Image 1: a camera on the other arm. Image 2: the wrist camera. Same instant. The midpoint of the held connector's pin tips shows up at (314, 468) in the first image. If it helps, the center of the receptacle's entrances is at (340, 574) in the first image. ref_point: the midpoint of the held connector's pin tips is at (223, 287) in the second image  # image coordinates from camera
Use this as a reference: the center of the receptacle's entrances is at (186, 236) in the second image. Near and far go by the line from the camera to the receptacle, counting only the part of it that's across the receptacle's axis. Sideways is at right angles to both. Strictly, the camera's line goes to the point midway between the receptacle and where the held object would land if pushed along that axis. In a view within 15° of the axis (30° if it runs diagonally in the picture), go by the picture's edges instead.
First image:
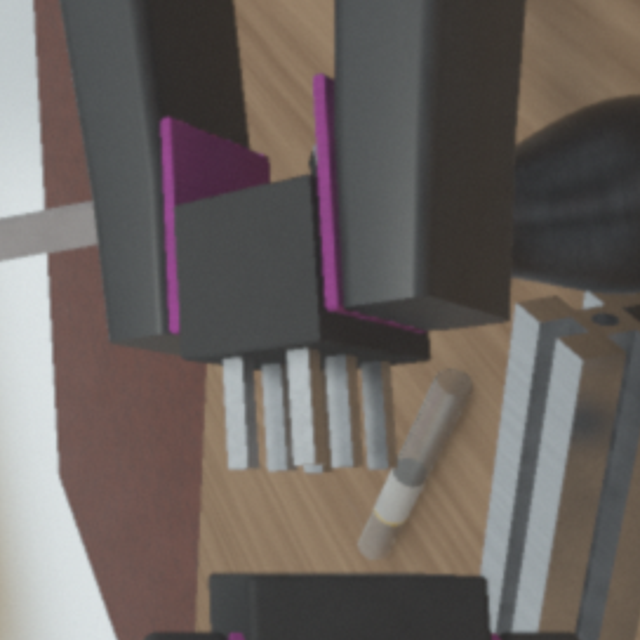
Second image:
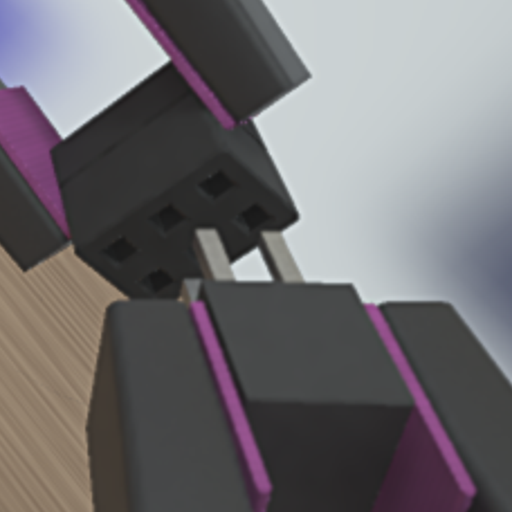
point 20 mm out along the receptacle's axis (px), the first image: (331, 395)
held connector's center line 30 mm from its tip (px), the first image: (298, 208)
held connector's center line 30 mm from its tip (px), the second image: (302, 484)
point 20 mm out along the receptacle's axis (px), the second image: (227, 346)
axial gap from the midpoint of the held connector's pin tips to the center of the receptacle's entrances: 1.2 cm
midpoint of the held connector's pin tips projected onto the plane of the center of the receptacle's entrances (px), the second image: (199, 226)
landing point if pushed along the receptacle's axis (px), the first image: (319, 574)

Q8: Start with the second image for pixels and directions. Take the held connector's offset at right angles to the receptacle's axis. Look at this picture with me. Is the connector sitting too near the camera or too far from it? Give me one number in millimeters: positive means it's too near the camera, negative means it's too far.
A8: +1 mm

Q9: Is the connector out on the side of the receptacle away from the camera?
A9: No

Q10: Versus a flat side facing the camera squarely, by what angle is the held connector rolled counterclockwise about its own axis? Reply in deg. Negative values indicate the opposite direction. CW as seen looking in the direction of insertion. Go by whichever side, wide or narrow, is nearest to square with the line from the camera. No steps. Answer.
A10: -27.0

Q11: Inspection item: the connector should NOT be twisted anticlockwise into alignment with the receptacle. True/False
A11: True
